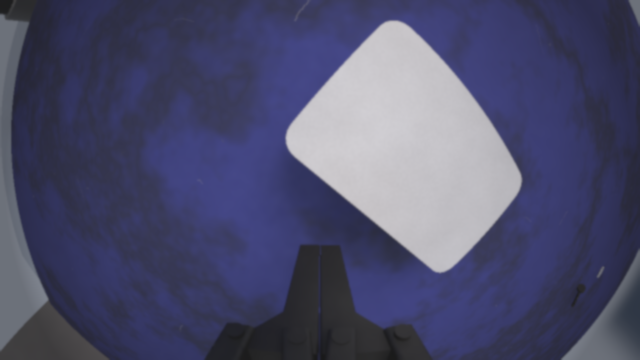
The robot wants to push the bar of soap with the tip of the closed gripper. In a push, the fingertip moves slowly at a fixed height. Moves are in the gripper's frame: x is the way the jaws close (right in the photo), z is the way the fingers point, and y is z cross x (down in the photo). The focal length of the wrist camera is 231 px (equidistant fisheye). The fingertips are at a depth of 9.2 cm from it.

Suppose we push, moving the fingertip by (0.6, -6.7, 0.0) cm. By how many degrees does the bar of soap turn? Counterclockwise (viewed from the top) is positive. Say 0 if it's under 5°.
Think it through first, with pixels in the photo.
The push goes from (319, 261) to (340, 89).
In the photo, it goes mostly up.
The center of mass is at (418, 157).
The push's line passes left of the center of mass.
Pushing up, left of the center of mass, turns it clockwise.
Answer: -35

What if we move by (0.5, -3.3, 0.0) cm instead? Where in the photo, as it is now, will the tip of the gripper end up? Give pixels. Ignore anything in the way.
(334, 185)

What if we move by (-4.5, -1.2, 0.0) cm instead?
(213, 231)

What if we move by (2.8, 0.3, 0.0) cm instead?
(385, 266)

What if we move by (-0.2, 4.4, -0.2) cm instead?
(316, 328)

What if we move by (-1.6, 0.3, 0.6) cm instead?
(284, 257)

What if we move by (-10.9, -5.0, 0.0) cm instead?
(102, 150)
